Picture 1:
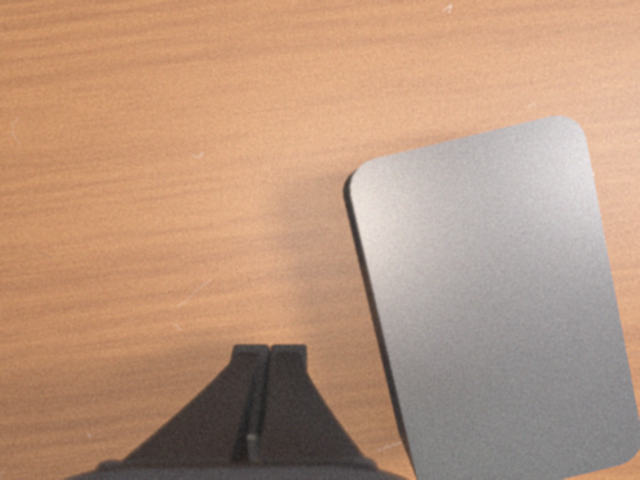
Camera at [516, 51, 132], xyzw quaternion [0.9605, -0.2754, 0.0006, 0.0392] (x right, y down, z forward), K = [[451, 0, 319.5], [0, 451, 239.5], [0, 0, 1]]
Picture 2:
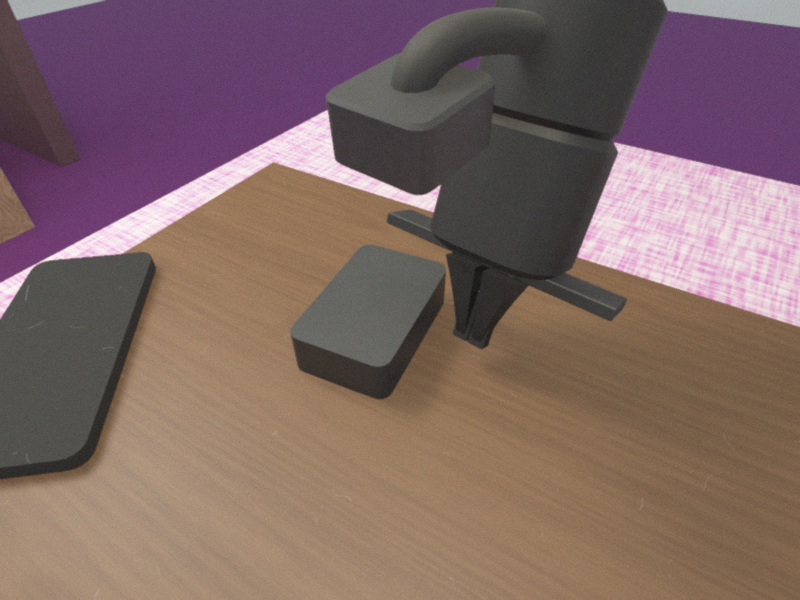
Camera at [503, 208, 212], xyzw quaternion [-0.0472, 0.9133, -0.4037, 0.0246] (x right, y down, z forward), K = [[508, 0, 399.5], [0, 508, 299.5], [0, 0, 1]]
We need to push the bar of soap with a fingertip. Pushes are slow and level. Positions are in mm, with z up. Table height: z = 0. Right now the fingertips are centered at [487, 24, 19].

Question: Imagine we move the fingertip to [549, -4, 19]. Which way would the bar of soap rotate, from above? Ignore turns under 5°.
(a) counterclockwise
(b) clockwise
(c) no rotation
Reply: a
